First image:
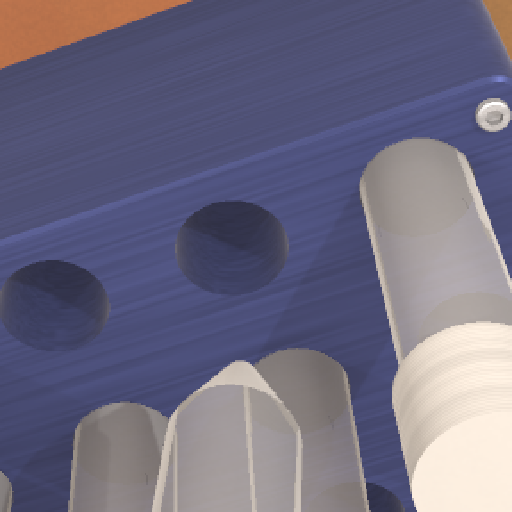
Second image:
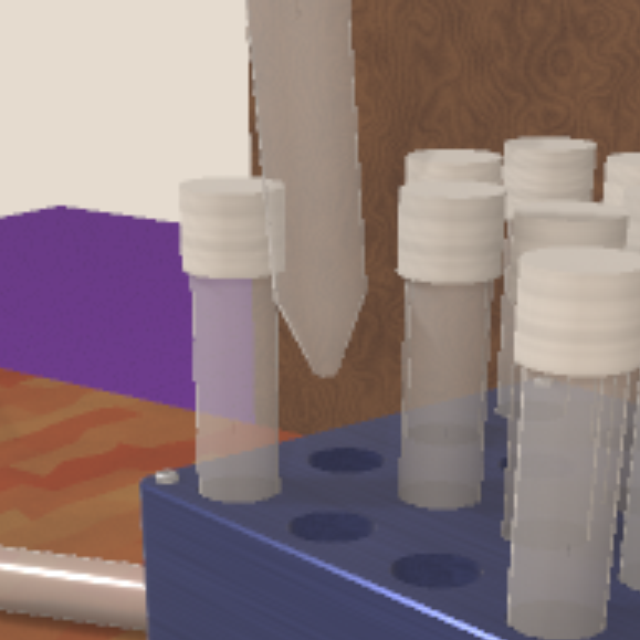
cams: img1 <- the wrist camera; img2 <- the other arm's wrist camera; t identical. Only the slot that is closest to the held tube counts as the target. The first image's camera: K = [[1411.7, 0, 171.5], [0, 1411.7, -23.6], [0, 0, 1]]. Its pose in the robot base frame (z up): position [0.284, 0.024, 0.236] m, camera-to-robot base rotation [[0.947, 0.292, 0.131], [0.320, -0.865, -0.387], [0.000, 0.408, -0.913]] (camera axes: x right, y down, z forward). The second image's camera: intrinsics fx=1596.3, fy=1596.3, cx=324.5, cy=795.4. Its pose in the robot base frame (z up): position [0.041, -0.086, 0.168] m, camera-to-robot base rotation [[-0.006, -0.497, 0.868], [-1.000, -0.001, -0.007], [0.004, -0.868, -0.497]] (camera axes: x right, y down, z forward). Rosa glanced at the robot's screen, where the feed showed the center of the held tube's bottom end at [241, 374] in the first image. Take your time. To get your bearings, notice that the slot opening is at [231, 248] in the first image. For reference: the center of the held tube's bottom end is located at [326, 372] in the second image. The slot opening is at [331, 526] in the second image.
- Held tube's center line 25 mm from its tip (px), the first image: [228, 499]
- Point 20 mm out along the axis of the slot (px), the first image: [237, 334]
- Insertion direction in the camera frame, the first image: [0.00, -0.41, 0.91]
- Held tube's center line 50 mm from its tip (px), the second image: [303, 80]
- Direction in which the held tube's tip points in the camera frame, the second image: [0.07, 0.79, 0.61]
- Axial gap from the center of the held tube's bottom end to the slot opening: 30 mm
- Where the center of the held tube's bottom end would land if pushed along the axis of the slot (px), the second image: [325, 527]
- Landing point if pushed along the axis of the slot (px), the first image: [232, 241]
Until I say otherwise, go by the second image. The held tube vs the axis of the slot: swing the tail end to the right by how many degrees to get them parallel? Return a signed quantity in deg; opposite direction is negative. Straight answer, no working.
4
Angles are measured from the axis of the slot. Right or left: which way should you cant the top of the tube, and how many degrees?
Right, 4 degrees
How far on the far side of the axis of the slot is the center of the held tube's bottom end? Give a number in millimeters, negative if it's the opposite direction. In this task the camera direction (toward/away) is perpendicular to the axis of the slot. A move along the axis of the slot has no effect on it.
0
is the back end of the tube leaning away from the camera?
no
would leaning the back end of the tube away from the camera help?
yes
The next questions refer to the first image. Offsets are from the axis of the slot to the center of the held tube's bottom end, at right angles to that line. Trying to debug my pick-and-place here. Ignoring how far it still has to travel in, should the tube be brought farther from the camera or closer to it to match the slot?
Farther
